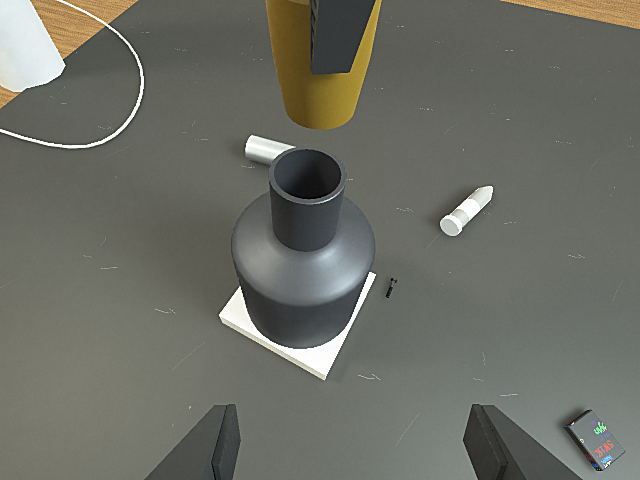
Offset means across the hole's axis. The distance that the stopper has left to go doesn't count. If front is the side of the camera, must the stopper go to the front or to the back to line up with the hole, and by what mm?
To the back, 4 mm.
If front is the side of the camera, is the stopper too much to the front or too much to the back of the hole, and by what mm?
Too much to the front, 4 mm.
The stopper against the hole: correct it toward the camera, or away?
away
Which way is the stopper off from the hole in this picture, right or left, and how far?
Right, 3 mm
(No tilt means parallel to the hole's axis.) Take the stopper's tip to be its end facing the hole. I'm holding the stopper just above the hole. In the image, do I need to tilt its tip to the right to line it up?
No
